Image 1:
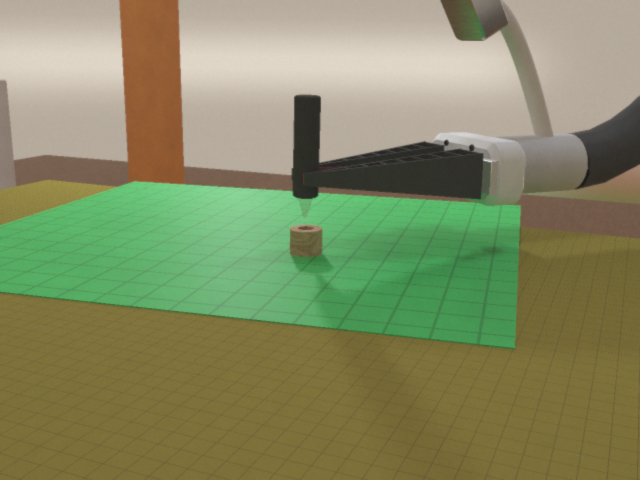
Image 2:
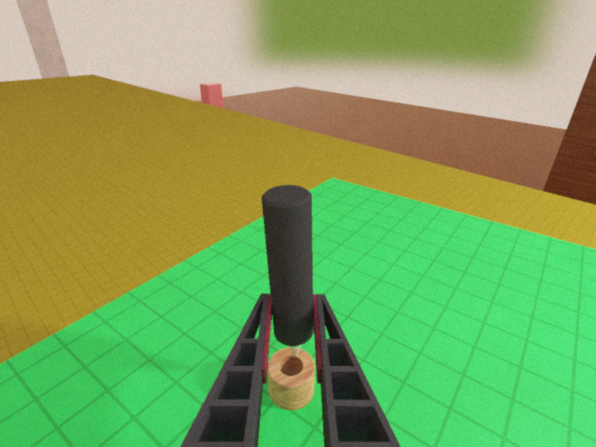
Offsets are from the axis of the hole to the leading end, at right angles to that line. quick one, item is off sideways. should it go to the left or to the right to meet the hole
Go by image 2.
to the left

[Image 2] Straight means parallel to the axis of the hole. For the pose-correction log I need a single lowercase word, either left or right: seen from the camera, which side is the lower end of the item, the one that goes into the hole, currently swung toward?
right

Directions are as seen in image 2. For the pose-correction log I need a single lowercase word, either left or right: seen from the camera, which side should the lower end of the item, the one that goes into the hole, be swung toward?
left
